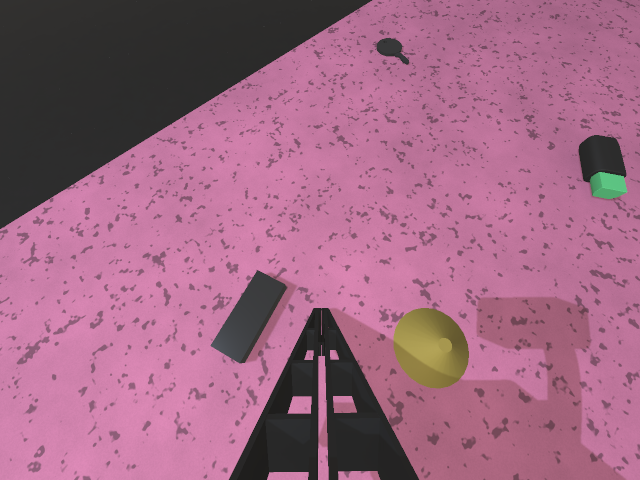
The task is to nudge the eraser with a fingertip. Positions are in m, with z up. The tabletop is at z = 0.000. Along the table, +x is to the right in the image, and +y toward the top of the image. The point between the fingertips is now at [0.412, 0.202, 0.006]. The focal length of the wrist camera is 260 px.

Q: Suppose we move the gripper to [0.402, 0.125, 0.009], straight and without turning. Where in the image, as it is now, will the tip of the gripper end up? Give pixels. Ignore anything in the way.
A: [302, 470]

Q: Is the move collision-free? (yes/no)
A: yes

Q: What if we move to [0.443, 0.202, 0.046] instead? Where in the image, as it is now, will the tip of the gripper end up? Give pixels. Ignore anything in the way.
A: [384, 302]

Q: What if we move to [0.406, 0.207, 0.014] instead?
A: [310, 303]

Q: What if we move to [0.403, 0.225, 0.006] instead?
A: [307, 278]
